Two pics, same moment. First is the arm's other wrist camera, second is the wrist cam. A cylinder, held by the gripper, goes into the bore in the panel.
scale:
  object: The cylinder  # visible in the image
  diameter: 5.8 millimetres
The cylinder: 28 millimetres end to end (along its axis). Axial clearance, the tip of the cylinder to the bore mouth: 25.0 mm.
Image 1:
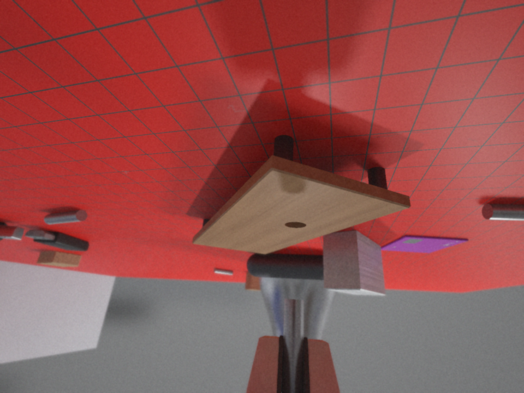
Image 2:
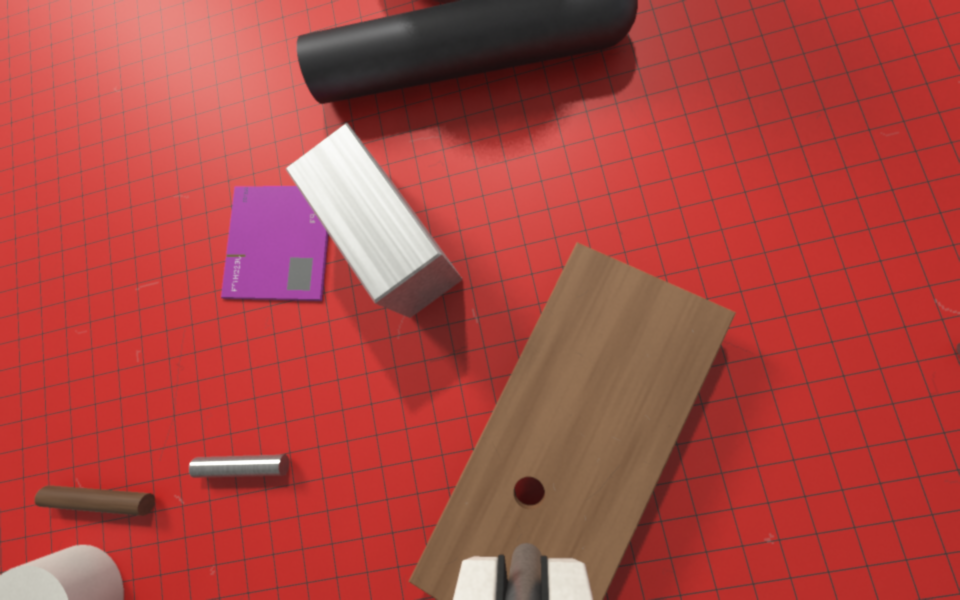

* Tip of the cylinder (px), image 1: (294, 299)
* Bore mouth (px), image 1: (295, 225)
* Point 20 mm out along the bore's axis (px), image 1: (294, 283)
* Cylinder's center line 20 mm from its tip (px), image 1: (292, 378)
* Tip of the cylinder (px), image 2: (527, 559)
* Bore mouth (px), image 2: (529, 492)
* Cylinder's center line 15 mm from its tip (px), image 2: (524, 596)
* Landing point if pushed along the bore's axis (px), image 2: (530, 519)
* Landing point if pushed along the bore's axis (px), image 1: (295, 220)
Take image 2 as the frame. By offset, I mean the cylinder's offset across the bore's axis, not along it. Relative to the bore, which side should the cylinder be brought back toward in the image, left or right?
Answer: Left
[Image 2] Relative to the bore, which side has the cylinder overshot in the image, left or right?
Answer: Right
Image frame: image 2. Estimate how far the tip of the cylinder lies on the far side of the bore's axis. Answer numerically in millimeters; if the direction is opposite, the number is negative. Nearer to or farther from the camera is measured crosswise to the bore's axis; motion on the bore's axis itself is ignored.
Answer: +6
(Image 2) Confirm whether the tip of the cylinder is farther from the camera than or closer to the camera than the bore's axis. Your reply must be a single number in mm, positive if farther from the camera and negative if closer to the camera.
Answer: +6
